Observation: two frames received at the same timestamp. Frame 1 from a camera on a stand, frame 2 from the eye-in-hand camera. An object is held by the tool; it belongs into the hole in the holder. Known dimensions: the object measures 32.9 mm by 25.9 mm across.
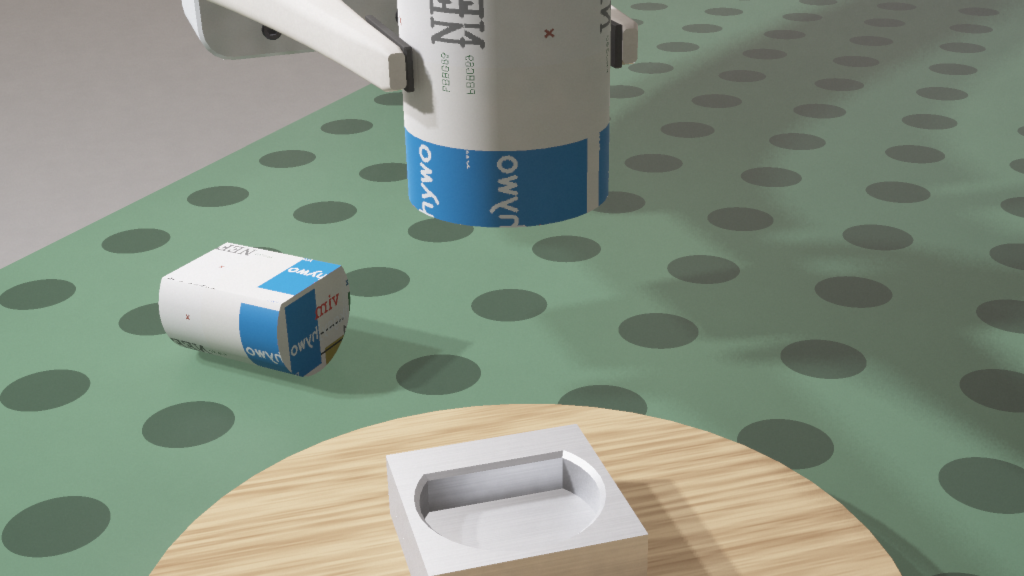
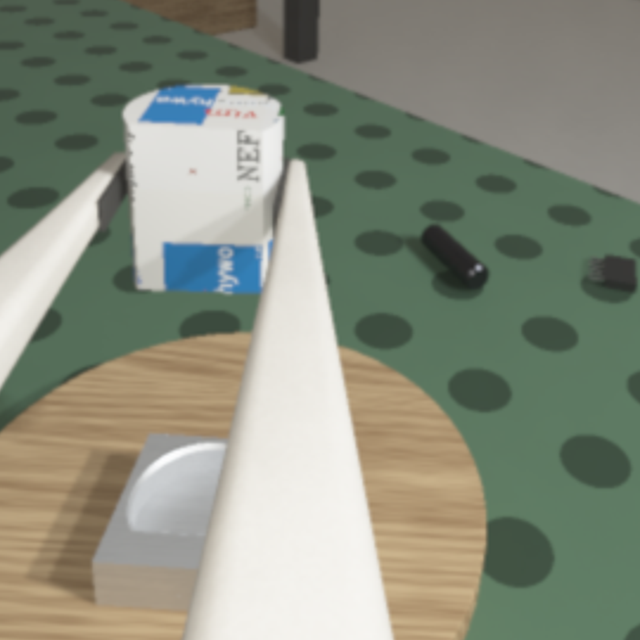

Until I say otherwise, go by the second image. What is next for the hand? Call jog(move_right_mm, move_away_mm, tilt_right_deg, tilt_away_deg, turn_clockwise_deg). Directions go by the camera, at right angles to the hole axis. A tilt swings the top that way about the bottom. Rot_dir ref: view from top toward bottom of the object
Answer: jog(-2.4, -6.1, 0, 0, 4)
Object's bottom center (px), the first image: (508, 190)
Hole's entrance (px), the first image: (509, 492)
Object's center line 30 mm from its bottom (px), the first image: (504, 7)
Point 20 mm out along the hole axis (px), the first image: (507, 401)
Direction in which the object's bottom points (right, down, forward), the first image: [0.02, 0.91, 0.42]
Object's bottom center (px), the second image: (208, 268)
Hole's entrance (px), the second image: (203, 497)
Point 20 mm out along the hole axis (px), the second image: (202, 435)
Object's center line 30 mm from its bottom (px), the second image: (206, 150)
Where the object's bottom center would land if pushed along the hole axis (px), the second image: (213, 477)
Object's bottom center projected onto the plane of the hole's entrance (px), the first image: (515, 512)

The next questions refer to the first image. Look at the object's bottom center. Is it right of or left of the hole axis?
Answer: Right

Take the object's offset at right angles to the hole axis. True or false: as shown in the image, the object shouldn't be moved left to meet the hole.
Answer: False
